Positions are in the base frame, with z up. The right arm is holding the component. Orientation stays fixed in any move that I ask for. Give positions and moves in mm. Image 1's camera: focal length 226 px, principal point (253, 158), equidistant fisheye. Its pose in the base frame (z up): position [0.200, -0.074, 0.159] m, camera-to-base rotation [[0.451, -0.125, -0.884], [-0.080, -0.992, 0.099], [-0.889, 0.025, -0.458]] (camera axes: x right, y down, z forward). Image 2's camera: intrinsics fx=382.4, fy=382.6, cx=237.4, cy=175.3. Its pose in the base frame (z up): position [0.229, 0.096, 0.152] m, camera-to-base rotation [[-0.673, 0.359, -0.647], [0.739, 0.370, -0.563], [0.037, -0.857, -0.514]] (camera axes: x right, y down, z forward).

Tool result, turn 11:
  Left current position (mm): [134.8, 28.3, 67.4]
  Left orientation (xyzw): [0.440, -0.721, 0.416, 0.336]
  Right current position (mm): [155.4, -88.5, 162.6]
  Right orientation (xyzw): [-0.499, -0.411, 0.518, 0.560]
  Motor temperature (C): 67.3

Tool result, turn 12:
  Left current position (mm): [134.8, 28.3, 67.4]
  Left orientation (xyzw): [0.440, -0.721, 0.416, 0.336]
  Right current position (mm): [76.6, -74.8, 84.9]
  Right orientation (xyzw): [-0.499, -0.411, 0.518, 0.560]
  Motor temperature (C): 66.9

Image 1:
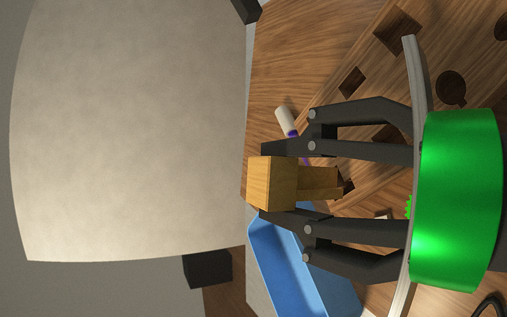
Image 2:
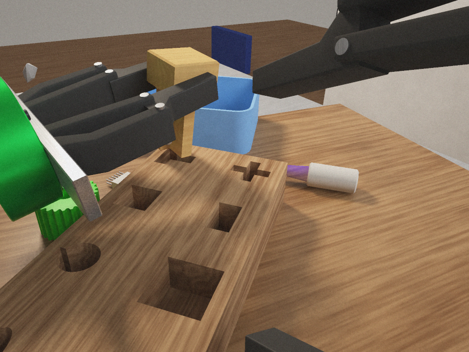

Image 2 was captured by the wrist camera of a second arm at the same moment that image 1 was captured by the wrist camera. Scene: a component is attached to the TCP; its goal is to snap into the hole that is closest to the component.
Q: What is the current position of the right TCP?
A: [76.6, -74.8, 84.9]

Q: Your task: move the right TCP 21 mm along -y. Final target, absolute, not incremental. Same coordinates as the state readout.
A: [76.6, -95.8, 84.9]
